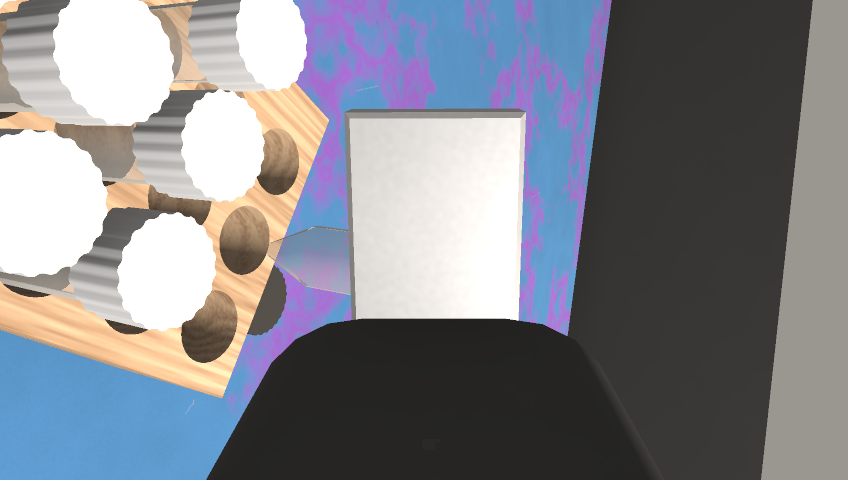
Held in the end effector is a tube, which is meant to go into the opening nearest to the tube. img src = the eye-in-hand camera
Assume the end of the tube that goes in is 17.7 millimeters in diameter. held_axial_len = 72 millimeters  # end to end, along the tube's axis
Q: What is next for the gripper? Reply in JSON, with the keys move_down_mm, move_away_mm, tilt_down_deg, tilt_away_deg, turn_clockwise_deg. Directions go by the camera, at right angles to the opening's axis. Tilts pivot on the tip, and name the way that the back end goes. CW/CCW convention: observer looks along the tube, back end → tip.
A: {"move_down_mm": -1.7, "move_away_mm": -2.7, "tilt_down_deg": -1, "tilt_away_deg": -1, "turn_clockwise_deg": 0}
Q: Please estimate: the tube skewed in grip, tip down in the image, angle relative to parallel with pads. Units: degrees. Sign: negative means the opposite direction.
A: 0
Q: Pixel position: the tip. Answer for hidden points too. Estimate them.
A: (271, 249)
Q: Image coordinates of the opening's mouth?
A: (245, 240)
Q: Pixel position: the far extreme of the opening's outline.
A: (269, 243)
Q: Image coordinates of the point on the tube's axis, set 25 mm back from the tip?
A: (341, 260)
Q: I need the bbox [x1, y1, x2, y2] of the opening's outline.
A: [219, 205, 269, 274]
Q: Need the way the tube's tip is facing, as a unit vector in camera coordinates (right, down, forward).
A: [-0.88, -0.12, 0.45]
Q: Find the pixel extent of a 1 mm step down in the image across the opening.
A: 3.4
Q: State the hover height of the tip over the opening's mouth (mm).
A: 8.0 mm
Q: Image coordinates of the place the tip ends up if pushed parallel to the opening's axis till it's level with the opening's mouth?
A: (251, 246)
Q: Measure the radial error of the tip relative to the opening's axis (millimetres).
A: 3.2 mm
